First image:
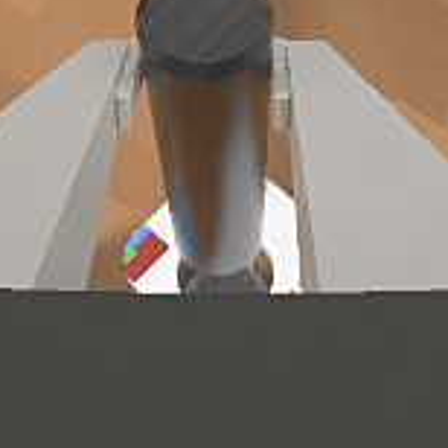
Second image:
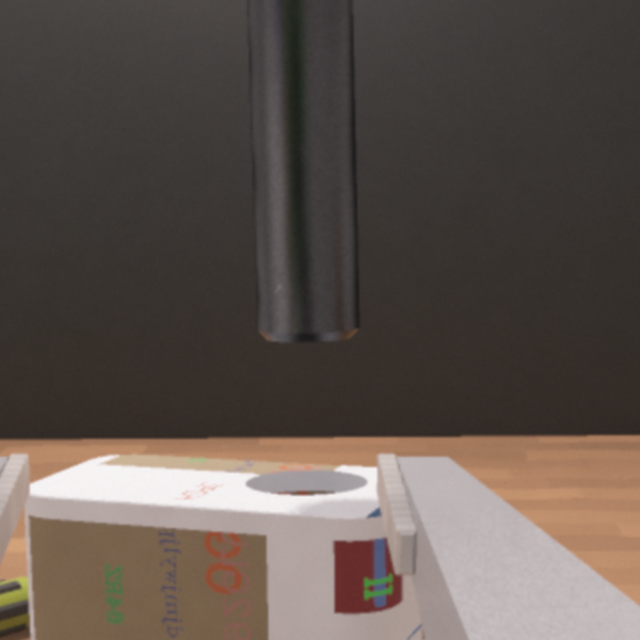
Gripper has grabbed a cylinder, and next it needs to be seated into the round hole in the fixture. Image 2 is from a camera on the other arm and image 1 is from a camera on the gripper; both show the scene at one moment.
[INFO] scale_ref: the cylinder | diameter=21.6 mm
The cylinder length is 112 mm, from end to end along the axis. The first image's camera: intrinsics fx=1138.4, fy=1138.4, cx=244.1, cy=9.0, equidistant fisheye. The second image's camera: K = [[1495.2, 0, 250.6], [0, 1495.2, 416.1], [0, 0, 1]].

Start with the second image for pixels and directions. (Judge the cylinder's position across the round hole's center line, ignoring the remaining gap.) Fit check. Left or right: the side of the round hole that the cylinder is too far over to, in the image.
Right
